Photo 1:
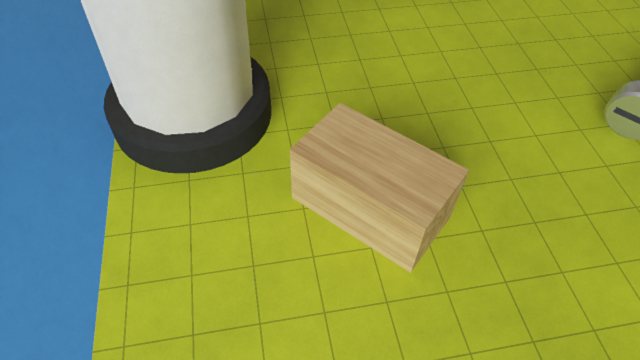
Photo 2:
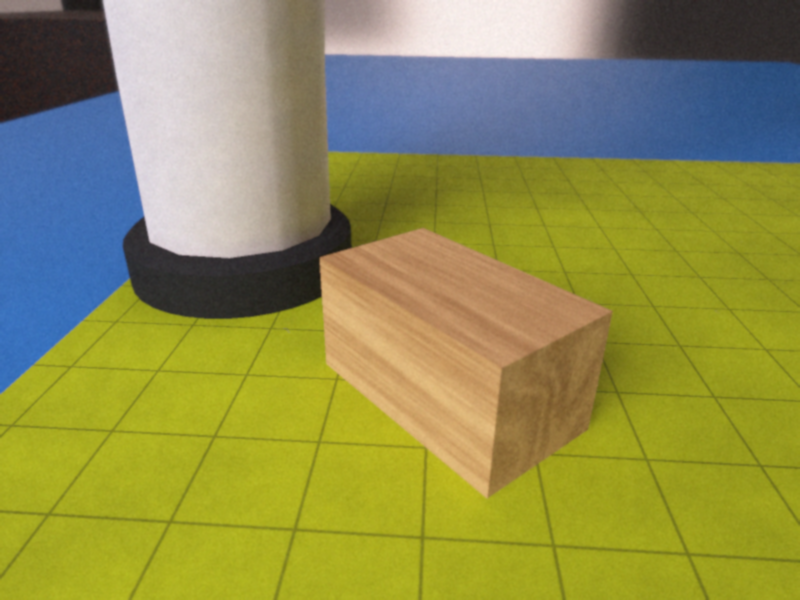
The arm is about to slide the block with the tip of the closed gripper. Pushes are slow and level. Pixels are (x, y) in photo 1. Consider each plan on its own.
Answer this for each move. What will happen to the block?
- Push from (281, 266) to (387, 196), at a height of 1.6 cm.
It slides, and turns counterclockwise by about 30° (seen from above).
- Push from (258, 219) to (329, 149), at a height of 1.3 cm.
It slides, and turns clockwise by about 45° (seen from above).
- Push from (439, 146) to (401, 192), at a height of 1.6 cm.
It slides, and turns clockwise by about 25° (seen from above).
